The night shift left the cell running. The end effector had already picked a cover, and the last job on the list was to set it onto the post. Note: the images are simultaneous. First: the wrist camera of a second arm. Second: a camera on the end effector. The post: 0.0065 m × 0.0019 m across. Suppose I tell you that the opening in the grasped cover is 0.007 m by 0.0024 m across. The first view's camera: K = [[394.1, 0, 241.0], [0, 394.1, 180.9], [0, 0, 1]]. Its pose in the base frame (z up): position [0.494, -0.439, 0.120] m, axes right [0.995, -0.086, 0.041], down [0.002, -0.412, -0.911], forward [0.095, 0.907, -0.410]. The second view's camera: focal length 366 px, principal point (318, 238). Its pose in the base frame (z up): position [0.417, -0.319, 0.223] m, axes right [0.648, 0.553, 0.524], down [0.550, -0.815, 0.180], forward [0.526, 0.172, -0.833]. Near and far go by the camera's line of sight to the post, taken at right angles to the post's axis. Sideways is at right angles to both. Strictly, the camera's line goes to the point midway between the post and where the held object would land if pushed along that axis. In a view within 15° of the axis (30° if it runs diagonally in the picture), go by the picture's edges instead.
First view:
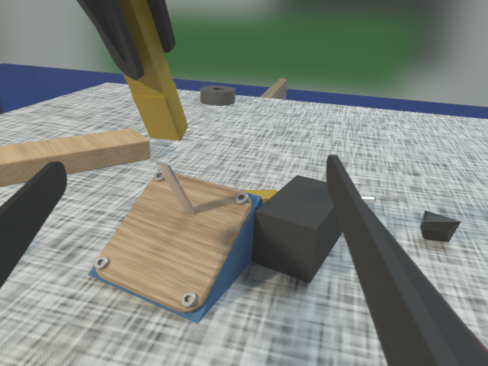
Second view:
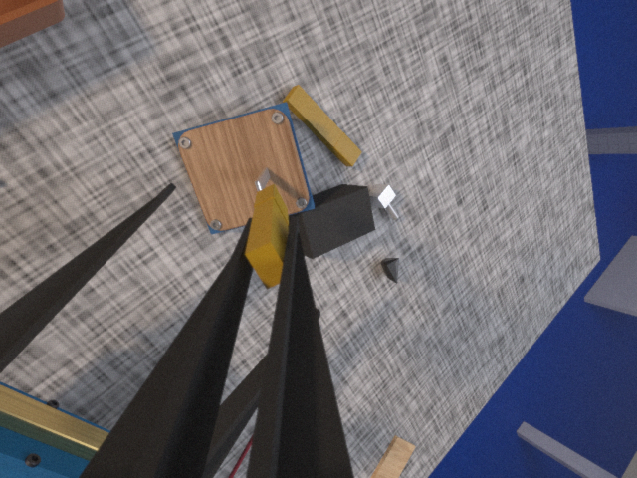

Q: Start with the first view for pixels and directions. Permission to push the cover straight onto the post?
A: No. Swing the cover's rear end 5° to the left, pivoting on its leading end. Twist it 11° clockwise, as seen from its rear end. Move the cover 8.4 mm to the left. Then guide it straight on.

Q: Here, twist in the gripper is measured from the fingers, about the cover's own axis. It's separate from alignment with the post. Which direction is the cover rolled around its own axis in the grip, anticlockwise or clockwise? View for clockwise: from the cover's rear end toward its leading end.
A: Anticlockwise
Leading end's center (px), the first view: (169, 132)
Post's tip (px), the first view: (162, 162)
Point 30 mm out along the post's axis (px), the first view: (130, 109)
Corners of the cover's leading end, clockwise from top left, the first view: (158, 123), (189, 125), (181, 141), (149, 138)
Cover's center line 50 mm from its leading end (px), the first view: (122, 7)
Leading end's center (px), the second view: (272, 201)
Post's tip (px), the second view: (258, 187)
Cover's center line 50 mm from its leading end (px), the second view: (269, 244)
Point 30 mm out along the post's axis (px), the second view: (247, 204)
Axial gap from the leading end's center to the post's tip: 12.5 mm
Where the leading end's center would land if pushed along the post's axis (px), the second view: (275, 194)
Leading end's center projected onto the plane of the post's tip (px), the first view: (180, 153)

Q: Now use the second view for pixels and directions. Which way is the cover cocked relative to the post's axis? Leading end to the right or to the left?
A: Left
